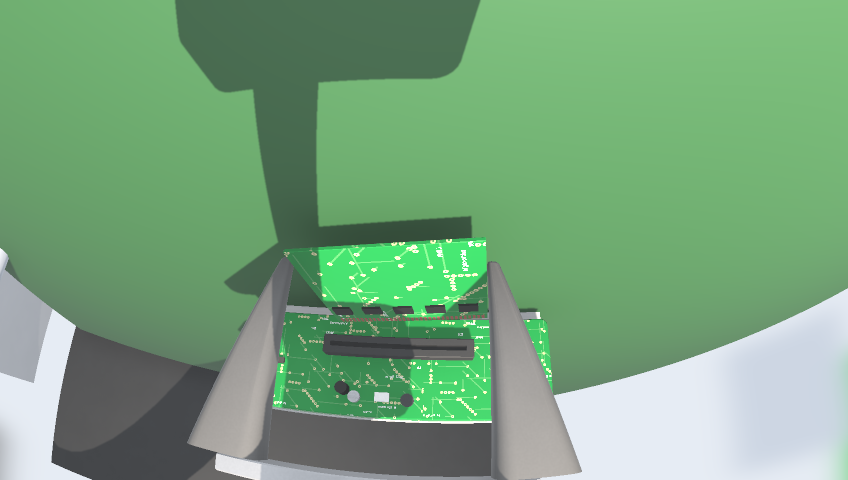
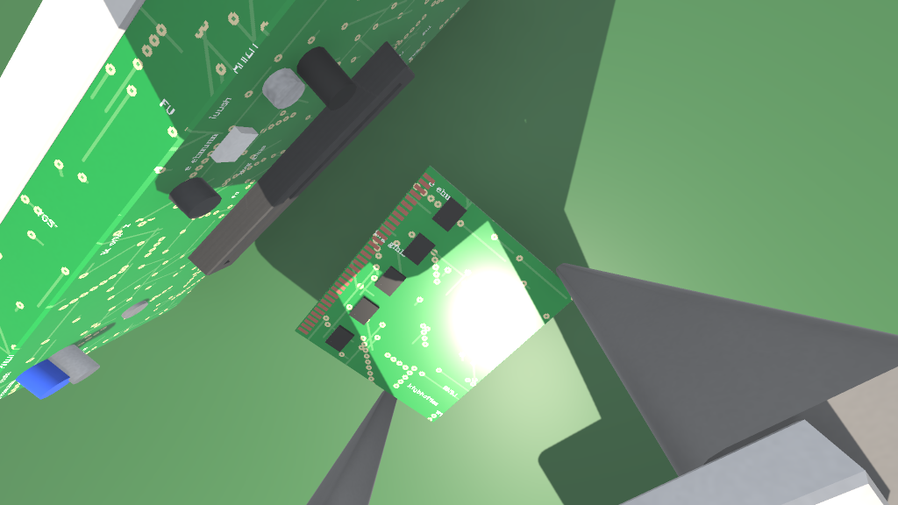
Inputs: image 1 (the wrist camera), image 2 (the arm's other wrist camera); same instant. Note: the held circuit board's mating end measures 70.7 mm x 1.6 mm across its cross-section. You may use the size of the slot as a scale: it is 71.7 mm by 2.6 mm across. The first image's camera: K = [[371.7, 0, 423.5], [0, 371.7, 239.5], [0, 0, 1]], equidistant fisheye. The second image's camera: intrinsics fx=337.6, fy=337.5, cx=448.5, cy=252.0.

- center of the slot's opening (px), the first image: [397, 346]
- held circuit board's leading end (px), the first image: [410, 319]
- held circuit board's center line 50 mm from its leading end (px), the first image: [384, 261]
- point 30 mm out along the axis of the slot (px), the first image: [391, 329]
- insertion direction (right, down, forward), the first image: [0.01, 0.51, 0.86]
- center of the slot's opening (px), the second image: [304, 182]
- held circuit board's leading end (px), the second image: [355, 255]
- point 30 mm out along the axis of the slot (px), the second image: [382, 265]
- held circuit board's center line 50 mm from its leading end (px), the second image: [477, 346]
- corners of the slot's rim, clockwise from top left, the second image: [398, 84], [400, 86], [230, 260], [224, 263]
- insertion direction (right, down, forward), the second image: [-0.65, -0.74, -0.17]
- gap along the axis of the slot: 23 mm
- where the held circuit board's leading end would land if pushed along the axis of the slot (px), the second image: [300, 197]
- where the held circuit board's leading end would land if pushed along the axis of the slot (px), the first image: [412, 333]
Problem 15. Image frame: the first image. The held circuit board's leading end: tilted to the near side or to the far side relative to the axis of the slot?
near side
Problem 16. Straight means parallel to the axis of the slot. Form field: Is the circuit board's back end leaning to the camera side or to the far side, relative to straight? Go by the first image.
The back end leans 7° to the far side.
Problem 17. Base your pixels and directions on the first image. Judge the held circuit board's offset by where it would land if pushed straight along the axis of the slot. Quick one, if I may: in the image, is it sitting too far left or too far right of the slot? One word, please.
right
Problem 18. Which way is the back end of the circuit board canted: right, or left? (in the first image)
It's canted left.
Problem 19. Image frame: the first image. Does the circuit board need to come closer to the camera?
Yes.
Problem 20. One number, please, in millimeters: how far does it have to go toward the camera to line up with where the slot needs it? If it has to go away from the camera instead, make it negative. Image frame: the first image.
+5 mm
